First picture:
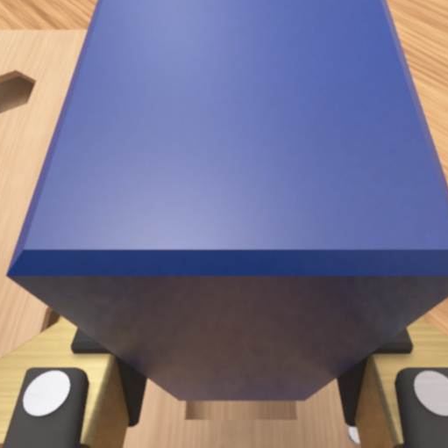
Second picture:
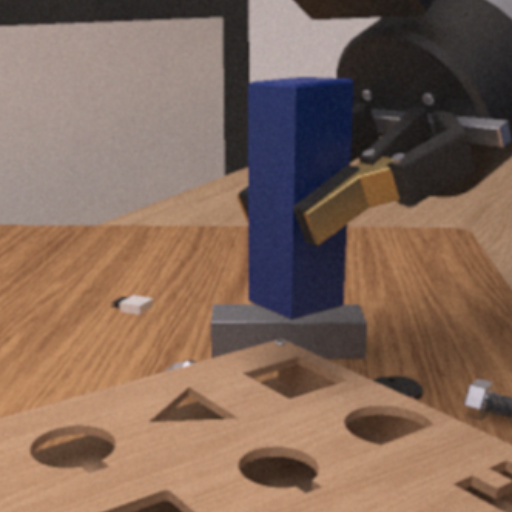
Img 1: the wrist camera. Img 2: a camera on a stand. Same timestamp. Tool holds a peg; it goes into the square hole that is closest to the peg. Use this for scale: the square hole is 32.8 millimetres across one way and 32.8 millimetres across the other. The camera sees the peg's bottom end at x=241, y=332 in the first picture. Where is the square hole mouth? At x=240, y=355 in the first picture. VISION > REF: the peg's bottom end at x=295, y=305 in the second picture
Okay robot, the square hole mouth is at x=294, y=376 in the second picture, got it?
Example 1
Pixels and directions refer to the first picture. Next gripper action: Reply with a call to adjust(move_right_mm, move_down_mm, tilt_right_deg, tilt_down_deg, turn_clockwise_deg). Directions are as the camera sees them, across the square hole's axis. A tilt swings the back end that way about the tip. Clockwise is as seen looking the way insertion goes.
adjust(-0.2, 0.1, 0, 0, 0)
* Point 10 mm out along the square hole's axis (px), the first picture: x=240, y=349
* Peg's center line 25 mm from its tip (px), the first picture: x=241, y=307
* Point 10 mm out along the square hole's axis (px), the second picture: x=294, y=355
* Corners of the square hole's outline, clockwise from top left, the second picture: x=242, y=373, x=298, y=356, x=348, y=380, x=289, y=399
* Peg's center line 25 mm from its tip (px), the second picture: x=296, y=249
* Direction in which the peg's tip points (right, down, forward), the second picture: [0.04, 0.94, 0.33]
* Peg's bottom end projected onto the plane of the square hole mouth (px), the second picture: x=293, y=376
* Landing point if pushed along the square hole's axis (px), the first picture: x=241, y=355
